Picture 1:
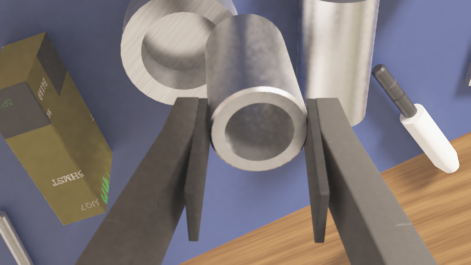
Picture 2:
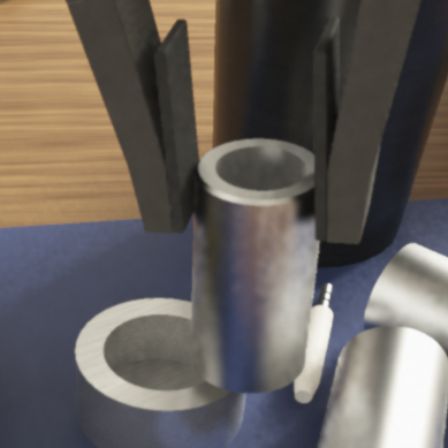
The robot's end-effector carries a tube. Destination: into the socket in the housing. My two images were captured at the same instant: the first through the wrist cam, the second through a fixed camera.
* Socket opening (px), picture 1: (184, 52)
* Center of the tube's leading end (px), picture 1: (245, 51)
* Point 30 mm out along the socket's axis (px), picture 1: (188, 95)
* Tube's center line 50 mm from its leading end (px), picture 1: (259, 129)
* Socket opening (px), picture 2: (162, 351)
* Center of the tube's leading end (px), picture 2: (247, 356)
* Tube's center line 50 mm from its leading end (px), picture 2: (260, 174)
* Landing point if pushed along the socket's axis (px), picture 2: (246, 367)
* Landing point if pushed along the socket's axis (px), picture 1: (243, 47)

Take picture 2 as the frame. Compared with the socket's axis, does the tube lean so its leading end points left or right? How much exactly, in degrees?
Right, 3°

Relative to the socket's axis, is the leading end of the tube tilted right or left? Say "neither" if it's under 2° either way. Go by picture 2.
Right

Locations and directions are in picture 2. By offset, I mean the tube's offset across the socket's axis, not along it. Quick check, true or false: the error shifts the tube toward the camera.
True

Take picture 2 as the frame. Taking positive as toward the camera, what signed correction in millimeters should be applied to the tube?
-3.3 mm

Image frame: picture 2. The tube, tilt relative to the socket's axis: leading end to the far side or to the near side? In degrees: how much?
Near side, 1°
